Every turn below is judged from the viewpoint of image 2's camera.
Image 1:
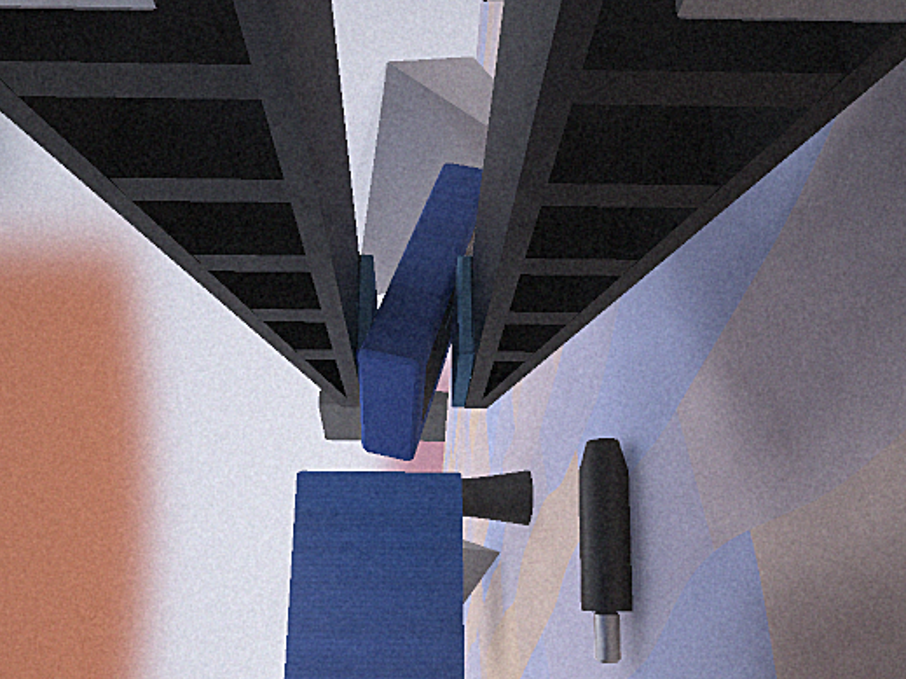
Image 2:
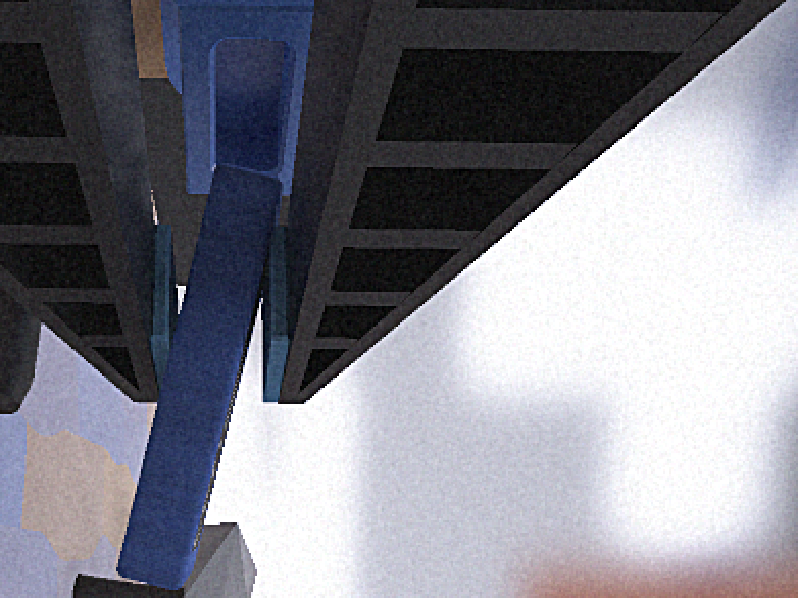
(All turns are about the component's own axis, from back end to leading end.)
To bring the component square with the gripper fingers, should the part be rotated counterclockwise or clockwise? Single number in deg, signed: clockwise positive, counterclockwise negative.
2
